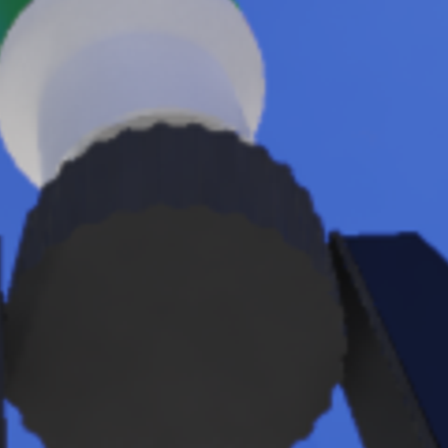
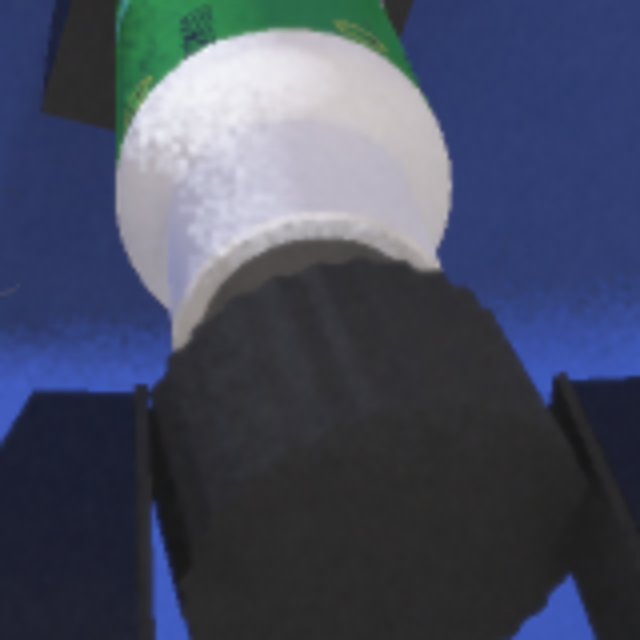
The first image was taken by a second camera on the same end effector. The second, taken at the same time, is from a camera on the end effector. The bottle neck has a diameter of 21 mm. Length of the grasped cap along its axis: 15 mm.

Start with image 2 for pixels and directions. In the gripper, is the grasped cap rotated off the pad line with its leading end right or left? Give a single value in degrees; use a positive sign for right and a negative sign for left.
-8
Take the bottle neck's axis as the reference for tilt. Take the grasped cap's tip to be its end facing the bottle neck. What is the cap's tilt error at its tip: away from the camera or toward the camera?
The tip is off by 7° toward the camera.
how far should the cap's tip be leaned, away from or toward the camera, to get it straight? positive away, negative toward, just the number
+7°
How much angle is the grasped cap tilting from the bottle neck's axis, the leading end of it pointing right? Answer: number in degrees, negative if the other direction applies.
-7
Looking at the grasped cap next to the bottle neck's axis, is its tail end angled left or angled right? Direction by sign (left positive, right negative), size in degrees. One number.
-7
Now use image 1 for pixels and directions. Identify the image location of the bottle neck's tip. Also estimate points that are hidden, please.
[158, 210]
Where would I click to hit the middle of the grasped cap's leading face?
[172, 263]
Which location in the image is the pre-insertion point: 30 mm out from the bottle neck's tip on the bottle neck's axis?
[210, 429]
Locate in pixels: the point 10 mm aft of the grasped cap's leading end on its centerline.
[172, 325]
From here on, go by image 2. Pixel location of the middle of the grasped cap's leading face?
[329, 415]
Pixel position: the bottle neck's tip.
[315, 339]
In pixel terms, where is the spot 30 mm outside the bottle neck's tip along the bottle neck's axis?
[371, 611]
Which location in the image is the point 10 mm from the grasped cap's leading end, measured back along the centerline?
[369, 513]
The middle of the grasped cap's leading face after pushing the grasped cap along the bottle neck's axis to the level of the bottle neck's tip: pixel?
[315, 344]
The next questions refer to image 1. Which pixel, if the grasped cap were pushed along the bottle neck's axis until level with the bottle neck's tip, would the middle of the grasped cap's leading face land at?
[159, 206]
